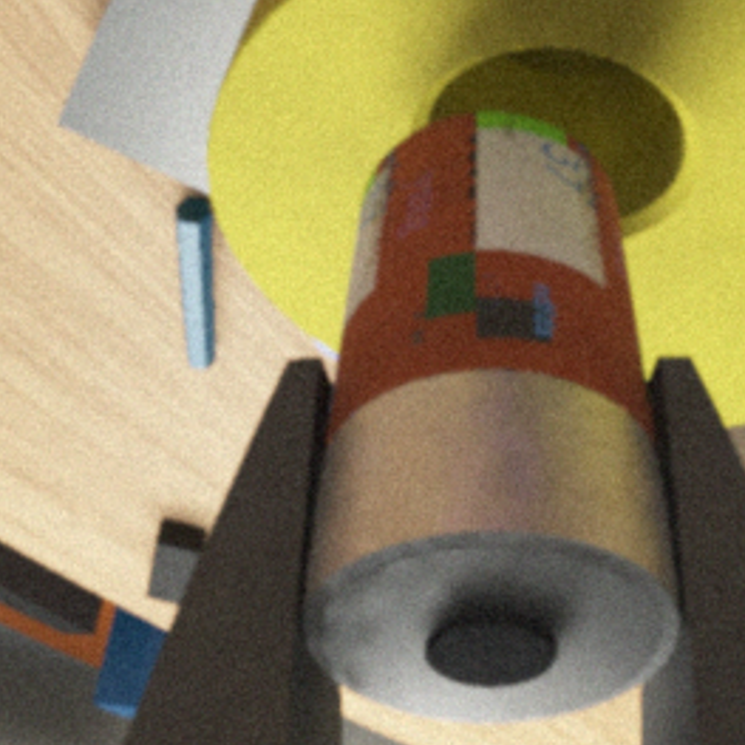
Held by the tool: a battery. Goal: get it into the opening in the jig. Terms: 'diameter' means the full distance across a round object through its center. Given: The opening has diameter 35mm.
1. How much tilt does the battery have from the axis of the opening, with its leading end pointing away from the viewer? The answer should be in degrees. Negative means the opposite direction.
14.8
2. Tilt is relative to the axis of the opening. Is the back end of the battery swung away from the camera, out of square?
No
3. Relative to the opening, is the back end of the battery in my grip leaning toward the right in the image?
Yes
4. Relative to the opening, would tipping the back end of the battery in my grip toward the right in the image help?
No
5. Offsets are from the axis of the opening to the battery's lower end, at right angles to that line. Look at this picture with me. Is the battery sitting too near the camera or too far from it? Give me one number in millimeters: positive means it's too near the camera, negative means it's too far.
-2.2 mm
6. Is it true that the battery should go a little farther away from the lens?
No
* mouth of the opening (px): [554, 156]
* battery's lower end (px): [488, 221]
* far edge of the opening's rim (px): [542, 237]
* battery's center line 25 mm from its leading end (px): [489, 356]
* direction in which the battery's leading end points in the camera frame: [0.01, -0.72, 0.69]
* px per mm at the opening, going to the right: 7.5
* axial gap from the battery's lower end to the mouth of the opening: 10.7 mm
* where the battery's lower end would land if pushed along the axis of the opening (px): [497, 161]
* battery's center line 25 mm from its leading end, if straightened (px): [465, 390]
